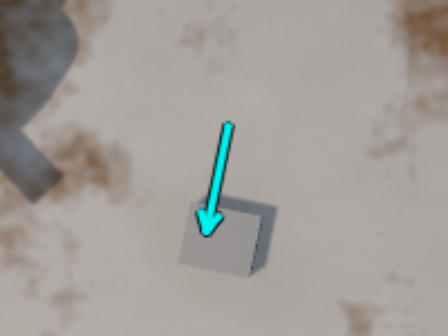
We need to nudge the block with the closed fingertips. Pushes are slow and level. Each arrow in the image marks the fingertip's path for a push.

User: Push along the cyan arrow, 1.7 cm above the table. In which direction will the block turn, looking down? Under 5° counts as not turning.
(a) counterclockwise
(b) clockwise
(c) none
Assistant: a

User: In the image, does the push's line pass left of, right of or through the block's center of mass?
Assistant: Left of it

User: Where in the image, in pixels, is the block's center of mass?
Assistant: (221, 239)

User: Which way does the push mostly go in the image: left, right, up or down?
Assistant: down
